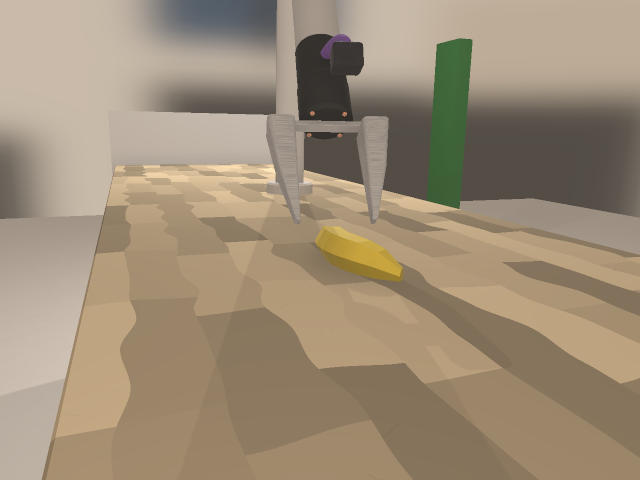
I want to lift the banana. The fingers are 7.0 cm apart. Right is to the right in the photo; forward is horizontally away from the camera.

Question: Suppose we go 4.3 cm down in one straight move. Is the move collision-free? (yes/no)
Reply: no
